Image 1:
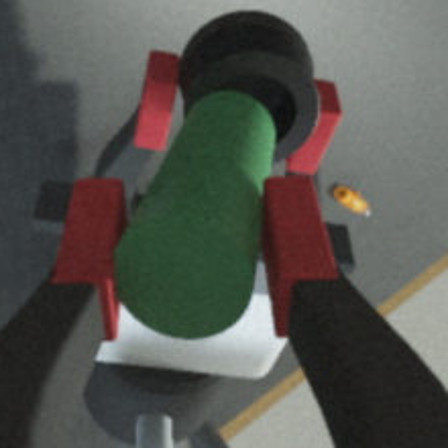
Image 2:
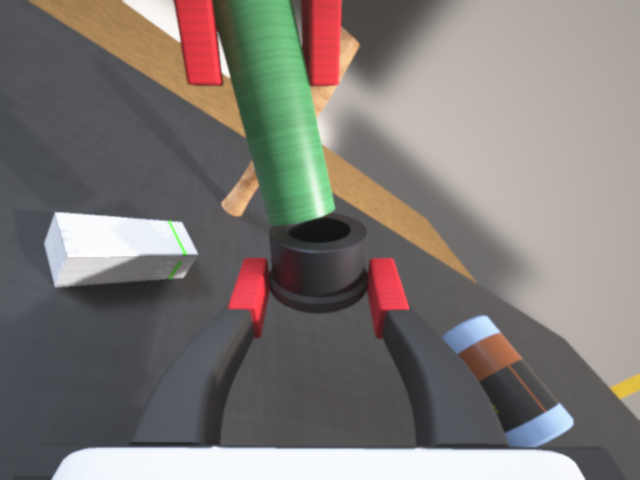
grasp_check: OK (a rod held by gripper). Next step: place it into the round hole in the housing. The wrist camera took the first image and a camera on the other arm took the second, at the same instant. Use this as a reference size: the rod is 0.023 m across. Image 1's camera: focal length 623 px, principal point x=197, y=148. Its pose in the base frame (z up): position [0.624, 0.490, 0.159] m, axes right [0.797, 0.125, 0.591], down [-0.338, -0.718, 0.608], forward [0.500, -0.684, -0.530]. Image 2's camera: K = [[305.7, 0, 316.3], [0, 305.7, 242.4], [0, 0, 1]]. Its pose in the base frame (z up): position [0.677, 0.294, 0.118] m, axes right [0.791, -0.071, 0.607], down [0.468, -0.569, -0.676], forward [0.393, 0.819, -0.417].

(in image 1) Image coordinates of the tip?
x=228, y=134

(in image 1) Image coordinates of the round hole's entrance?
x=251, y=114

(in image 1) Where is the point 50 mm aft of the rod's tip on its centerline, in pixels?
x=195, y=235

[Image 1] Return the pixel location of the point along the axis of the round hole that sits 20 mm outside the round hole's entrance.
x=259, y=159

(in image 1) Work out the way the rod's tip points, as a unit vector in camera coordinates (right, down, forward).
[0.16, -0.38, 0.91]

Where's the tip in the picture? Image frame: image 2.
x=301, y=215

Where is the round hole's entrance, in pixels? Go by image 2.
x=318, y=228

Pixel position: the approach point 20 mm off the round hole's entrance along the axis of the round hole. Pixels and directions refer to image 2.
x=318, y=173

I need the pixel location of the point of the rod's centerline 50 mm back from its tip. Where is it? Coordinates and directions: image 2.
x=263, y=53

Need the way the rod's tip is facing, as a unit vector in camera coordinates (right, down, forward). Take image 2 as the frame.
[0.21, 0.94, 0.27]

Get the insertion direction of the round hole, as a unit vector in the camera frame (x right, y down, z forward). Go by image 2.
[0.00, 0.90, 0.44]

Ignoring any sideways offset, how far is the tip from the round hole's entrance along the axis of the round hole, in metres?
0.0065 m

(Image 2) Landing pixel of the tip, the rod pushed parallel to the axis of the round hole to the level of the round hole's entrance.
x=302, y=232

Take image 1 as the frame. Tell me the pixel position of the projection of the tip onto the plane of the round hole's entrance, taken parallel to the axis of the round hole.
x=227, y=121

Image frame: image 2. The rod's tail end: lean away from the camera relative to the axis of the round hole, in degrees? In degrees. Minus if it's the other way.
10

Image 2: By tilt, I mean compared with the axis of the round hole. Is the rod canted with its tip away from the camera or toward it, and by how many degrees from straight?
Tip toward the camera, 10°

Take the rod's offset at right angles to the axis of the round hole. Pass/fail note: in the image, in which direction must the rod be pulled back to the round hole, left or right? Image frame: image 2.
Right

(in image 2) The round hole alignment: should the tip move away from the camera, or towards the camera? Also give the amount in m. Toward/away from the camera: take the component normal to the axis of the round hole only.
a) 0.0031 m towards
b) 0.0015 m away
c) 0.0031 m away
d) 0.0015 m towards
c

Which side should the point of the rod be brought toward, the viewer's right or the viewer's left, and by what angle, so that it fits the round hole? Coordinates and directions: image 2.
The viewer's left, 12°

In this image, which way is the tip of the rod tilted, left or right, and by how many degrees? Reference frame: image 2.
Right, 12 degrees
